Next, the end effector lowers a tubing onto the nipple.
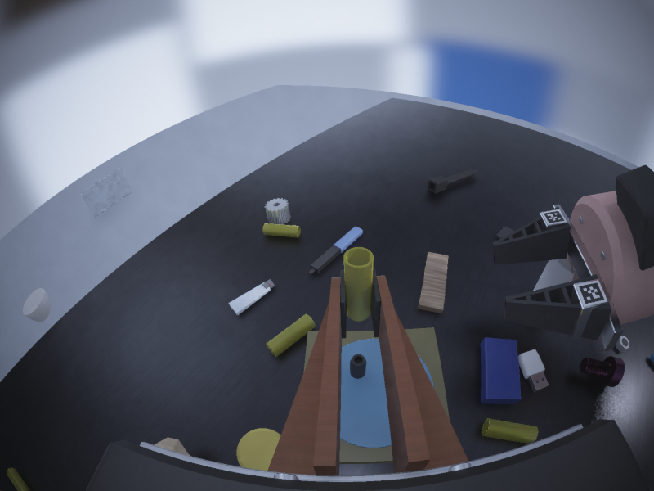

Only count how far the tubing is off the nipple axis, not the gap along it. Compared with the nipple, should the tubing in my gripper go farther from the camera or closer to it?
It should go closer to the camera.
